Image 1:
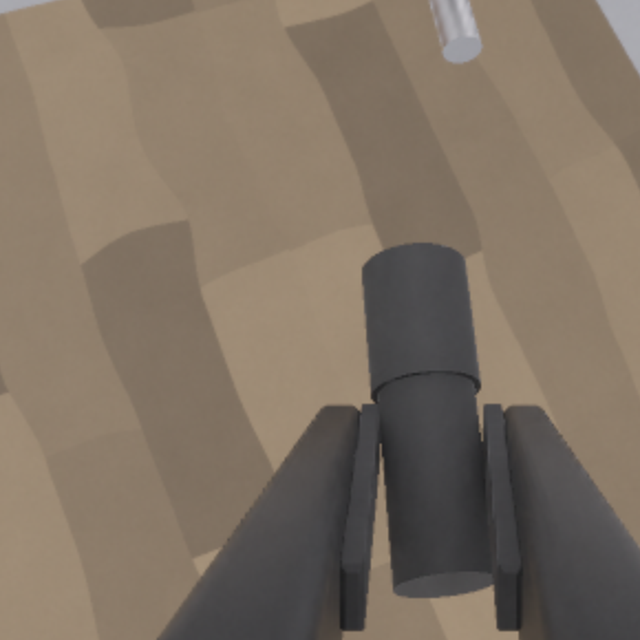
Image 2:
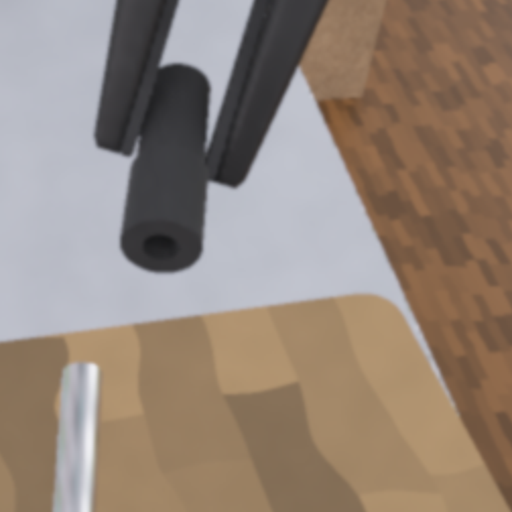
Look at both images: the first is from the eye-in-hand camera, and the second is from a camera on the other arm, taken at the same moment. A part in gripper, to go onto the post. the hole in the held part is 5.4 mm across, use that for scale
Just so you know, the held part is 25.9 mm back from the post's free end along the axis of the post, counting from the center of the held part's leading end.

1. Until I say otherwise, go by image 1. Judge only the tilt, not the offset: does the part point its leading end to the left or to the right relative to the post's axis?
right

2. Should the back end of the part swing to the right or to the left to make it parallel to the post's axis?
right

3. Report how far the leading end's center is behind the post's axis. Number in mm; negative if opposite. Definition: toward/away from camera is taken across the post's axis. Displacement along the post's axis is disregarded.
4.6

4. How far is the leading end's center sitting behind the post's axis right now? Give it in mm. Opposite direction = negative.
4.6

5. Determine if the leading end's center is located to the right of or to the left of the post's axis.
left

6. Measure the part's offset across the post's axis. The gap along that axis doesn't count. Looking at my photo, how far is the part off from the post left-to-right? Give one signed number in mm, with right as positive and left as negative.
-11.9 mm

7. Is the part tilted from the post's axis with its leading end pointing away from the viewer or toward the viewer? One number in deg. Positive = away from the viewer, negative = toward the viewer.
-4

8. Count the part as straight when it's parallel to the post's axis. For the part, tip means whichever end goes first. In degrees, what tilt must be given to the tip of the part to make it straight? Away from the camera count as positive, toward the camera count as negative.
+4°
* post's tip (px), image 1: (462, 49)
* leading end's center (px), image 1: (413, 266)
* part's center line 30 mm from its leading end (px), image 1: (440, 528)
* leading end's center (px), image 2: (160, 247)
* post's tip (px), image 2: (82, 373)
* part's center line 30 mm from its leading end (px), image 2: (176, 110)
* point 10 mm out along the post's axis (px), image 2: (86, 306)
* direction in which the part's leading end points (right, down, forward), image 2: [-0.14, 0.73, -0.67]
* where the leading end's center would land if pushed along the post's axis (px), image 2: (158, 407)
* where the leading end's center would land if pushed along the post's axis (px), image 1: (376, 94)

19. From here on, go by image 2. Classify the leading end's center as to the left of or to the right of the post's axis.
right
